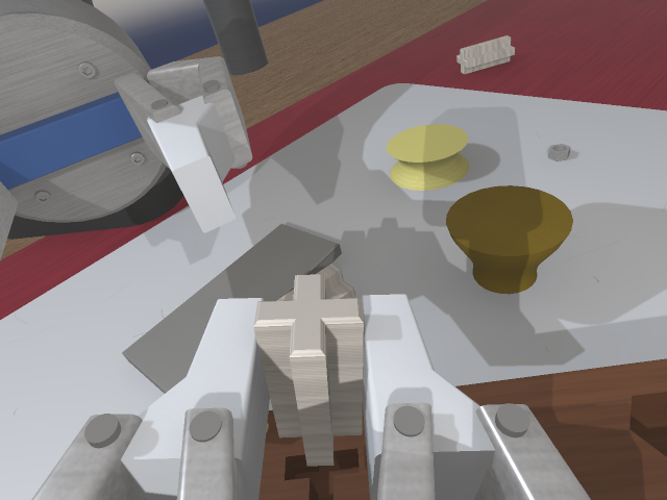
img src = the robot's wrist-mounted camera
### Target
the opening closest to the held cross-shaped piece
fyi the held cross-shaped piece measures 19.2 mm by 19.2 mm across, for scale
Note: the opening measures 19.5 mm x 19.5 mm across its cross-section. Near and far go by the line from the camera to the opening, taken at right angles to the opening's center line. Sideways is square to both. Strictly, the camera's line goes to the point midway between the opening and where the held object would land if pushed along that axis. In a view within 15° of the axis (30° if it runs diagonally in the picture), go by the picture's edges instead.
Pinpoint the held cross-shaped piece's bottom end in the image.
(320, 426)
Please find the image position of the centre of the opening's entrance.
(321, 464)
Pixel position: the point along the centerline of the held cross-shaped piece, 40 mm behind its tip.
(309, 315)
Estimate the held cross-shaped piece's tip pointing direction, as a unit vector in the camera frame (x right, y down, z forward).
[0.04, 0.76, 0.64]
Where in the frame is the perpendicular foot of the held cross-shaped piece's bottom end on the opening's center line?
(307, 433)
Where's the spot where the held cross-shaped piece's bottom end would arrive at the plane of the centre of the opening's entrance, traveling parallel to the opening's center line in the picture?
(333, 456)
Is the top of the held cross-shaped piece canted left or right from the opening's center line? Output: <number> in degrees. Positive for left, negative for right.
-8
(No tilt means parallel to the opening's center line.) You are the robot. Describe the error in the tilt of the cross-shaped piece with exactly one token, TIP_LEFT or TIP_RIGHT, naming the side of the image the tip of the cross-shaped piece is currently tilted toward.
TIP_LEFT
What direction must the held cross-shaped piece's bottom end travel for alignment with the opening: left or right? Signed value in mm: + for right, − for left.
-3.6
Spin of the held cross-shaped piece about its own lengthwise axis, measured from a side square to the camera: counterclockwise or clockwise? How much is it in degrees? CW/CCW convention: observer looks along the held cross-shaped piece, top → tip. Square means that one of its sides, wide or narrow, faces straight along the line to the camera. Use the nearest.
Clockwise, 6°
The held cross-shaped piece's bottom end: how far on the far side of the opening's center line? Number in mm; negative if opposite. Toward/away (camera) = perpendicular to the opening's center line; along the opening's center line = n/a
0.1
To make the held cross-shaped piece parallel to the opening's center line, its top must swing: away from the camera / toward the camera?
Away
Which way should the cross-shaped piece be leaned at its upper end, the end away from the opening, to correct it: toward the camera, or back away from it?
Back away from it
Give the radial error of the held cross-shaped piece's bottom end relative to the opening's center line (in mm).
3.7 mm
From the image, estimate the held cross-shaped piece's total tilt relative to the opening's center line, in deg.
10°
